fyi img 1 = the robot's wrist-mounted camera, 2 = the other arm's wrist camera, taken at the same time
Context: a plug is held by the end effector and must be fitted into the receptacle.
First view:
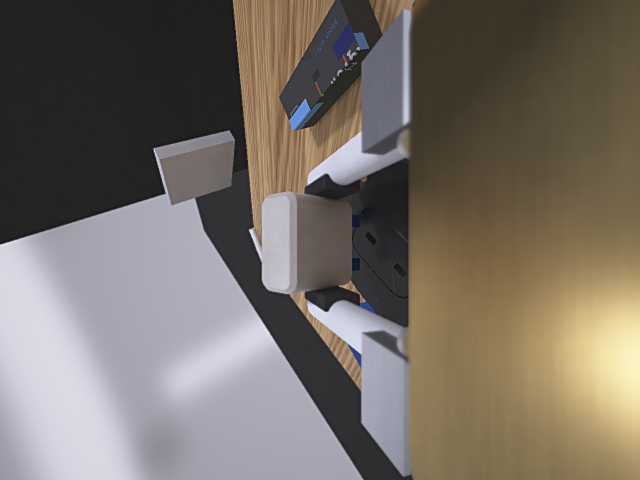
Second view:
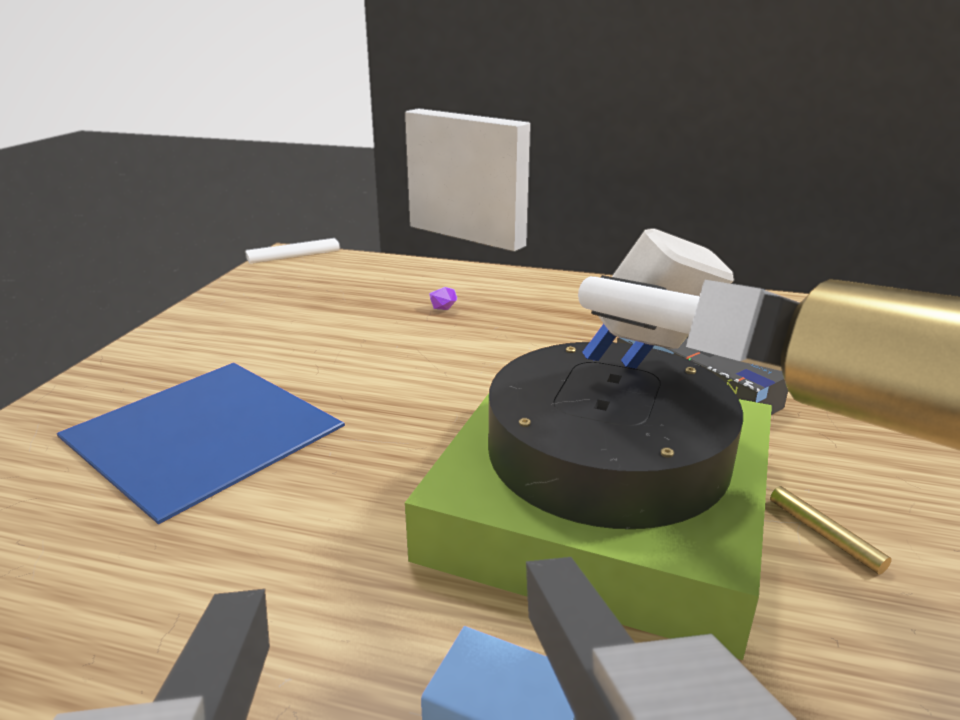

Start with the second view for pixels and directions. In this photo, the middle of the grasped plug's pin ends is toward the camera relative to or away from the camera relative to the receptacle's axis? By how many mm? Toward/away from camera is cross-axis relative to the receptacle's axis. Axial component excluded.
Away, 14 mm

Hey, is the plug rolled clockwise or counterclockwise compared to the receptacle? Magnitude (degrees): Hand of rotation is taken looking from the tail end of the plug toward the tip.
Clockwise, 43°

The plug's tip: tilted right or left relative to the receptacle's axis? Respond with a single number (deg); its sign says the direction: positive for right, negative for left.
-29

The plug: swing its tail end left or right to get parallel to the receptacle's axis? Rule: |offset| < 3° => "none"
Left
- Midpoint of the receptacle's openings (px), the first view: [385, 253]
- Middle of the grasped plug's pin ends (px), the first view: [357, 242]
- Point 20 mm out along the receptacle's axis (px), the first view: [355, 271]
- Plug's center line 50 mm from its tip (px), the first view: [284, 242]
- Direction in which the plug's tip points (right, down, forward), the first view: [0.69, 0.00, 0.73]
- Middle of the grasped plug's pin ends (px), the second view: [609, 361]
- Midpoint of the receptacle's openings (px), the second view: [608, 391]
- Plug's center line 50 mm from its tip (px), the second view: [685, 261]
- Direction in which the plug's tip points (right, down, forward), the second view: [-0.48, 0.74, 0.48]
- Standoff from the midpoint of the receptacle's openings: 6 mm
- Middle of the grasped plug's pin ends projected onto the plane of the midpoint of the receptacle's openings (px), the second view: [608, 374]
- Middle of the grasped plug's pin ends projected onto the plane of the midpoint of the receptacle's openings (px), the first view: [365, 238]

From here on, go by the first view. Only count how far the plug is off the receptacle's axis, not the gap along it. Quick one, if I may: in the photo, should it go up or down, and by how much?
Down, 12 mm

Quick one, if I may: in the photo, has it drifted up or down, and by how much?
Up, 12 mm

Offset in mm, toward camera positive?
-8 mm
